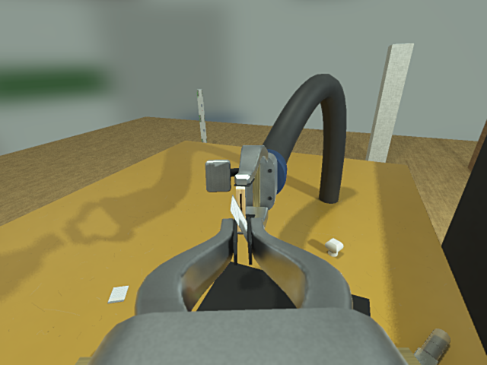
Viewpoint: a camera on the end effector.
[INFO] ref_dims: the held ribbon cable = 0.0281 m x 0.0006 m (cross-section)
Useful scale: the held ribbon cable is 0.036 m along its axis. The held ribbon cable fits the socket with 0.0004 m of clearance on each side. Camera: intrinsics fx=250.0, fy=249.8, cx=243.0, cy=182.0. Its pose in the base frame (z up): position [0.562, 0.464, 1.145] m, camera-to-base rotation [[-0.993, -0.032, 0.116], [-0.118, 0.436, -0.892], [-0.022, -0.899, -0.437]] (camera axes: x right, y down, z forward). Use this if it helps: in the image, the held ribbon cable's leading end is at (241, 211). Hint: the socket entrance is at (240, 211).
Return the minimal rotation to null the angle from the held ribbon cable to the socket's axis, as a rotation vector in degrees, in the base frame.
[0, 0, 0]
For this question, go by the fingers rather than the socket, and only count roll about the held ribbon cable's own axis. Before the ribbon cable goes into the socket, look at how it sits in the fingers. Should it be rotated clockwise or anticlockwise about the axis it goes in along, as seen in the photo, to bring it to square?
It should be rotated clockwise.
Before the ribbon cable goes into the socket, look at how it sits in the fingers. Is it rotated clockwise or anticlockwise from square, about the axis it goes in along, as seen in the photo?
It's rotated anticlockwise from square.
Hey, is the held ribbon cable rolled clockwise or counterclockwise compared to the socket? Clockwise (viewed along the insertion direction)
counterclockwise
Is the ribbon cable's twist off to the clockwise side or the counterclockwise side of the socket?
counterclockwise
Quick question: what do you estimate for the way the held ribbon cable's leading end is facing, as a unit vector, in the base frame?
[0.13, -0.96, -0.26]
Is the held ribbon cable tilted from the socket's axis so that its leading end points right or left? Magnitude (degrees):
0 degrees
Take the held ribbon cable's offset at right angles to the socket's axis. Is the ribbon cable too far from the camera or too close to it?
Too close to the camera, by 5.8 mm.
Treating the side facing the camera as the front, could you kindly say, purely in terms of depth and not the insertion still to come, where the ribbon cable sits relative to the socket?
In front of it
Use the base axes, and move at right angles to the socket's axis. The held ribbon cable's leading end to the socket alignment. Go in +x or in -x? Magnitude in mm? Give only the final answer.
+x, 0.2 mm
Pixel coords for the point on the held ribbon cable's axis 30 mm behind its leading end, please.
(241, 227)
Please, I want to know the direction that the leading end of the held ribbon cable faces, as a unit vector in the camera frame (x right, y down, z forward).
[-0.01, -0.19, 0.98]
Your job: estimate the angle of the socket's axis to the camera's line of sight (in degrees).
18 degrees
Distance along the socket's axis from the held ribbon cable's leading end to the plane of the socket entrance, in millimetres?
Can't tell exactly at this size: probably 14 to 35 mm. A closer look would help.
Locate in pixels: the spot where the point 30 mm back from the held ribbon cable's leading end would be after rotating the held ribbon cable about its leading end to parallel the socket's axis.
(241, 227)
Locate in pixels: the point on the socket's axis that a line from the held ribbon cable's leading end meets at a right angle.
(241, 219)
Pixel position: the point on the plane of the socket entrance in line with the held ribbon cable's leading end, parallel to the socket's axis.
(241, 204)
